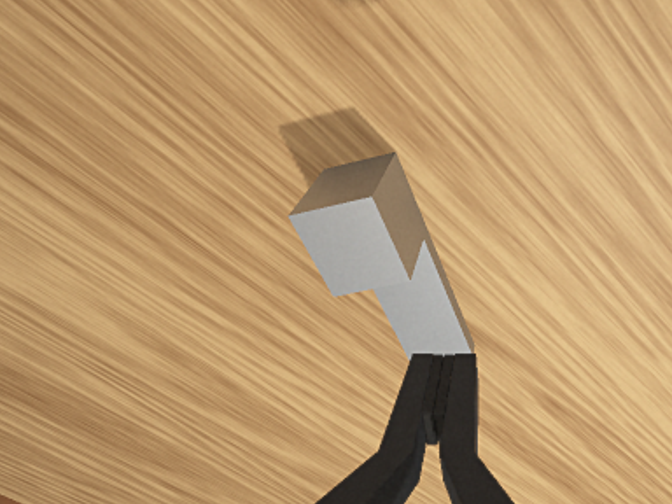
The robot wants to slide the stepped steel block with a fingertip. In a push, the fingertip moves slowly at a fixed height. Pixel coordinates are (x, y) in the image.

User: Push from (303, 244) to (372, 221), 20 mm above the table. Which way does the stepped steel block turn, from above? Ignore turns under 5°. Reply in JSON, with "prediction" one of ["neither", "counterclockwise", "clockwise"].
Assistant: {"prediction": "clockwise"}

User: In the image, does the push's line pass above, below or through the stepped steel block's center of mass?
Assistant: Above it

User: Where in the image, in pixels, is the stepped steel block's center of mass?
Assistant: (384, 250)

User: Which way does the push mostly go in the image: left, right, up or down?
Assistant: right
